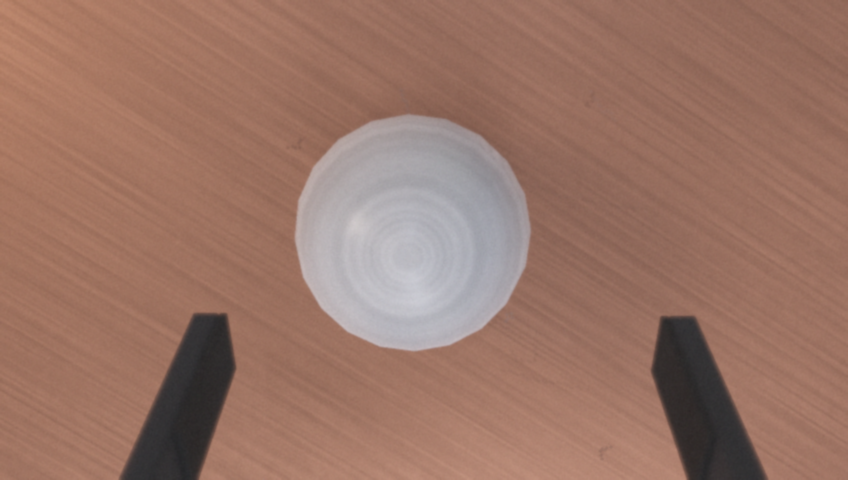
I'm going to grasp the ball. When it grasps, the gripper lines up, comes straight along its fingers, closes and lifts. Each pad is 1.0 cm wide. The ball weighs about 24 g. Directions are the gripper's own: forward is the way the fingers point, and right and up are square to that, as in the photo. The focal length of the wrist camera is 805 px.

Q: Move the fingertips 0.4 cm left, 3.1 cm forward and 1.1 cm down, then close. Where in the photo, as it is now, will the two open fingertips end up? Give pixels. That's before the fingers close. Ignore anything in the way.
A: (253, 282) and (585, 284)

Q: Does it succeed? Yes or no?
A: Yes
